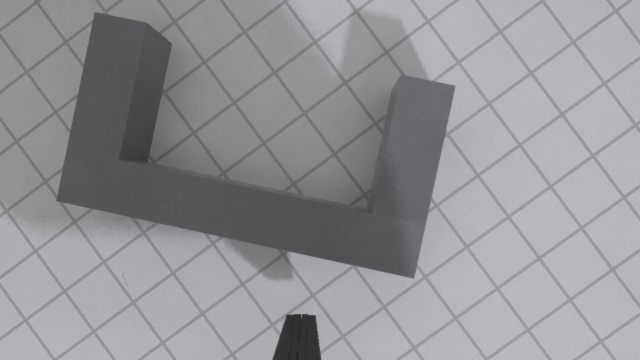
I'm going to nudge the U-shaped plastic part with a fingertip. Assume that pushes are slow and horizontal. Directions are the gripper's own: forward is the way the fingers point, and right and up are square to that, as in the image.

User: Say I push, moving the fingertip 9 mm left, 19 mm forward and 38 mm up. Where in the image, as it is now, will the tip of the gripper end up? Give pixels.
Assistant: (275, 194)

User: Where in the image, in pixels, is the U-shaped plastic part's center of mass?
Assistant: (253, 172)

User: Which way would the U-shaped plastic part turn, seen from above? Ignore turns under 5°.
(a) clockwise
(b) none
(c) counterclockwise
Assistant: c

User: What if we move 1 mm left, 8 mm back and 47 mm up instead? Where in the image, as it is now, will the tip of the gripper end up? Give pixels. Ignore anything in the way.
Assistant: (289, 211)

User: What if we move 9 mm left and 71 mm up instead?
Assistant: (260, 115)
